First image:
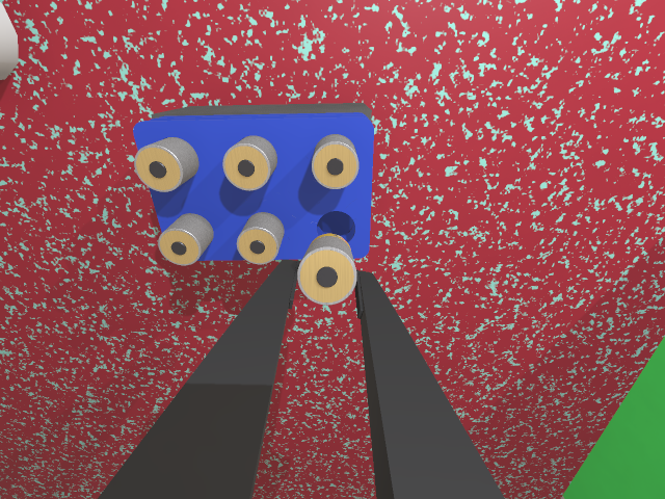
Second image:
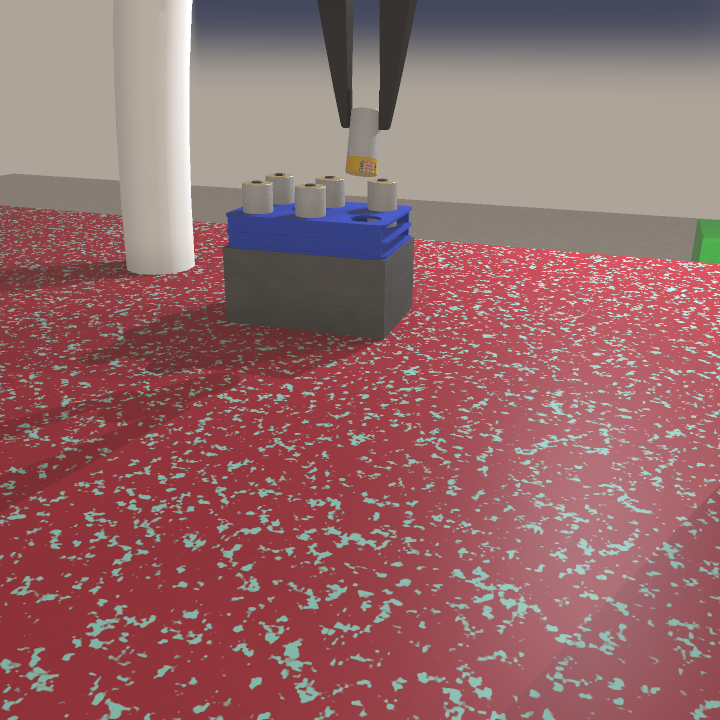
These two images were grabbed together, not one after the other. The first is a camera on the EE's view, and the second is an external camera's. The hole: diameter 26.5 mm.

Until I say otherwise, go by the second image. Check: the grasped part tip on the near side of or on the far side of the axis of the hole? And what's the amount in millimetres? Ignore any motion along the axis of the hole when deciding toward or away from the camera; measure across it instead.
Far side, 1.0 mm

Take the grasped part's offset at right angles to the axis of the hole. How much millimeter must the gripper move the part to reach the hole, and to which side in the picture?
4.0 mm to the right

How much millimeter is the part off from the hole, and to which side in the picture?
4.0 mm to the left

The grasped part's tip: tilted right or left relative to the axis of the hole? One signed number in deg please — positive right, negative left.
-5

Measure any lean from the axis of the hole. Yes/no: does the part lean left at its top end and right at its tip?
no

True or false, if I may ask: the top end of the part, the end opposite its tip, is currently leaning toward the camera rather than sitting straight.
False

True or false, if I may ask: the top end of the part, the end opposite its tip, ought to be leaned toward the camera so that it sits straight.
True

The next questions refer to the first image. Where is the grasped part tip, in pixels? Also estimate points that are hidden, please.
(329, 255)

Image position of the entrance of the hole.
(336, 229)

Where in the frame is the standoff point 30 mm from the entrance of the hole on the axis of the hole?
(336, 250)

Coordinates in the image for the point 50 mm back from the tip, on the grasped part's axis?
(327, 276)

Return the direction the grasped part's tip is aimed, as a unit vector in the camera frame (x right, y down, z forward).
[0.01, -0.16, 0.99]

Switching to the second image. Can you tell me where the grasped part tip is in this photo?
(361, 174)

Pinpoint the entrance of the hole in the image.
(365, 218)

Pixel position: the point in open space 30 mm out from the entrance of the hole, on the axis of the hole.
(365, 181)

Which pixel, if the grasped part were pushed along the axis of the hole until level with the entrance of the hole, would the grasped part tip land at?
(360, 218)

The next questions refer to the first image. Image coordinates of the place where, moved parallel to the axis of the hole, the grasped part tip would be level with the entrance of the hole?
(330, 229)
